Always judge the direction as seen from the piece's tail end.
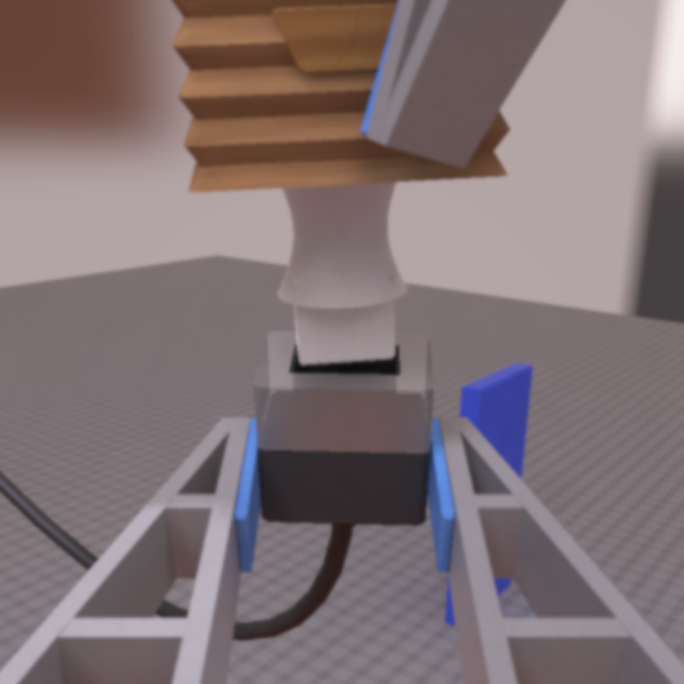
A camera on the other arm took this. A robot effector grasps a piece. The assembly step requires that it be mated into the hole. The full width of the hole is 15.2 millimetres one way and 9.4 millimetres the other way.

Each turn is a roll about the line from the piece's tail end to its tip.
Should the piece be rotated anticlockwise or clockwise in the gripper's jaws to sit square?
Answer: Anticlockwise
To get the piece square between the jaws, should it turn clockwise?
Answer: No
